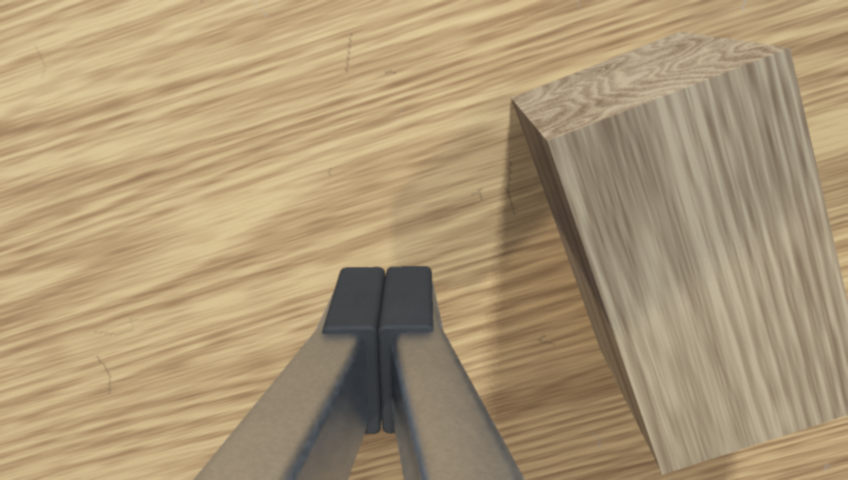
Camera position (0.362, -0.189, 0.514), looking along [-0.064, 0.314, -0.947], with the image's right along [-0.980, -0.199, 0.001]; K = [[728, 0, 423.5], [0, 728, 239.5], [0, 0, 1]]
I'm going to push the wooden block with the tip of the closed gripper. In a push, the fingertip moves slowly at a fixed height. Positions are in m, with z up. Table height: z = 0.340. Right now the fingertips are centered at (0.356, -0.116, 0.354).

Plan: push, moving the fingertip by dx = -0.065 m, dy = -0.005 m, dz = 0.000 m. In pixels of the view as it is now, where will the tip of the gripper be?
(655, 345)

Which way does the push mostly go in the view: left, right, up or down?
right

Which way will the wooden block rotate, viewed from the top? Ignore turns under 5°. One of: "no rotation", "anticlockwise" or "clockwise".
anticlockwise

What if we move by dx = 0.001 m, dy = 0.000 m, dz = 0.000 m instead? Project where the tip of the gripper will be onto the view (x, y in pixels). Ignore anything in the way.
(384, 312)

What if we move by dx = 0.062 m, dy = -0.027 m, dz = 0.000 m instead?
(133, 154)
